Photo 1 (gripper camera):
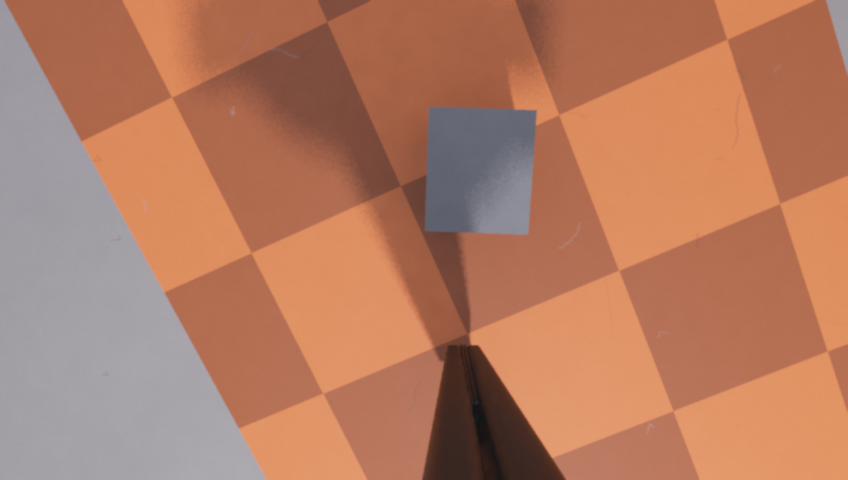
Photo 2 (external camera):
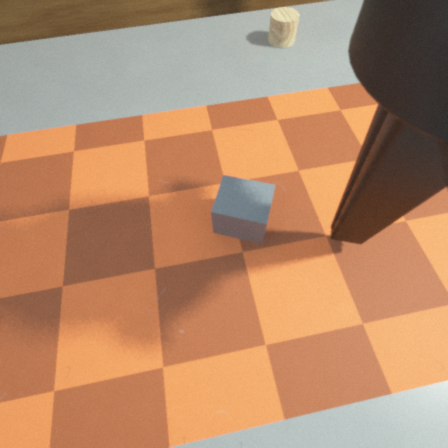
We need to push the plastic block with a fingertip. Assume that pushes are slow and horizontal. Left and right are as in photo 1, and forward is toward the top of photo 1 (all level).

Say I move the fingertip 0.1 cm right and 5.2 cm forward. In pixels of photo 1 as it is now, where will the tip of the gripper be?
[467, 211]

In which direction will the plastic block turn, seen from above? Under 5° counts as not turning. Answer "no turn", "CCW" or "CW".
no turn
